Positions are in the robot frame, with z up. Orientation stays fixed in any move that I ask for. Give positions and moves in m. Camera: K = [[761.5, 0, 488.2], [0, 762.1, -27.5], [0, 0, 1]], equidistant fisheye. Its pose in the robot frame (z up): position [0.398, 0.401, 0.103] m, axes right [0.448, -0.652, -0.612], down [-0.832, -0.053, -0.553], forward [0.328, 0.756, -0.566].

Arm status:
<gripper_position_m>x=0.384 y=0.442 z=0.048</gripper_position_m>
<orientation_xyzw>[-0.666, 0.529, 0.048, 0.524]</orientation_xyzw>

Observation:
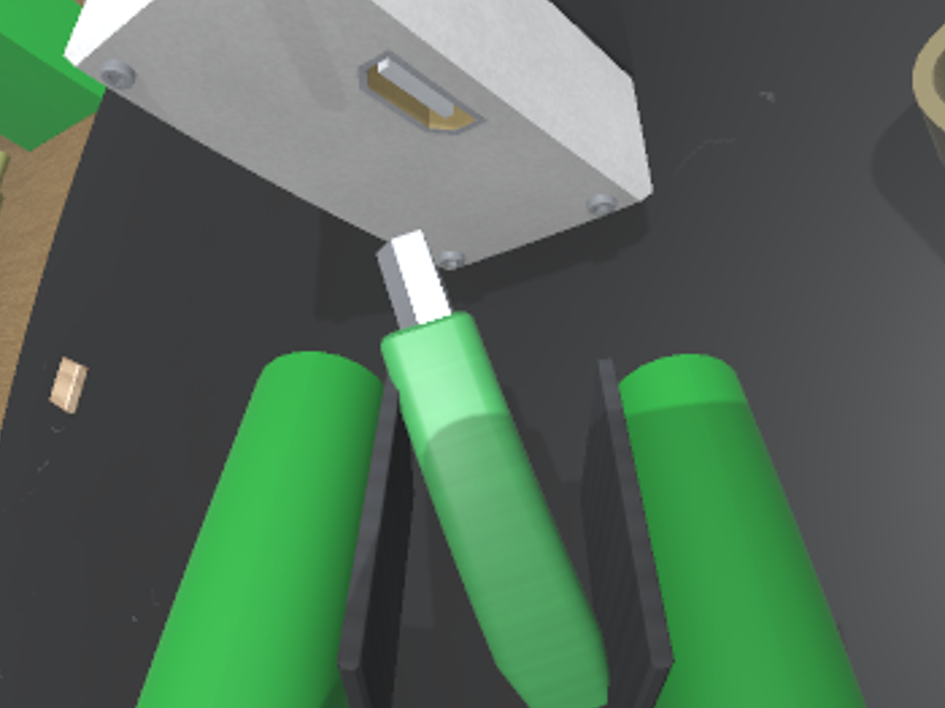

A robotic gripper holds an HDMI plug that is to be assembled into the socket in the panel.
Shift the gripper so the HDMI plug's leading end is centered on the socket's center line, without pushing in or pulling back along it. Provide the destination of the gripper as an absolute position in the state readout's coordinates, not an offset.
x=0.383 y=0.443 z=0.046
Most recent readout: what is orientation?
[-0.666, 0.529, 0.048, 0.524]
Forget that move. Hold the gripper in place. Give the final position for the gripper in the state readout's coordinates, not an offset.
x=0.384 y=0.442 z=0.048
